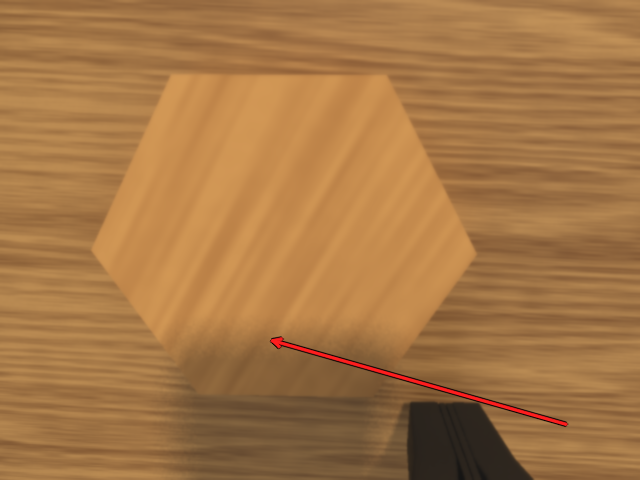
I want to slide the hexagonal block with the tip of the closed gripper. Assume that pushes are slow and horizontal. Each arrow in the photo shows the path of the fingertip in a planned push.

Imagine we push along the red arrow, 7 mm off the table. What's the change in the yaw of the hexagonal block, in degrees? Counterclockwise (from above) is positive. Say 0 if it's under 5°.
-33
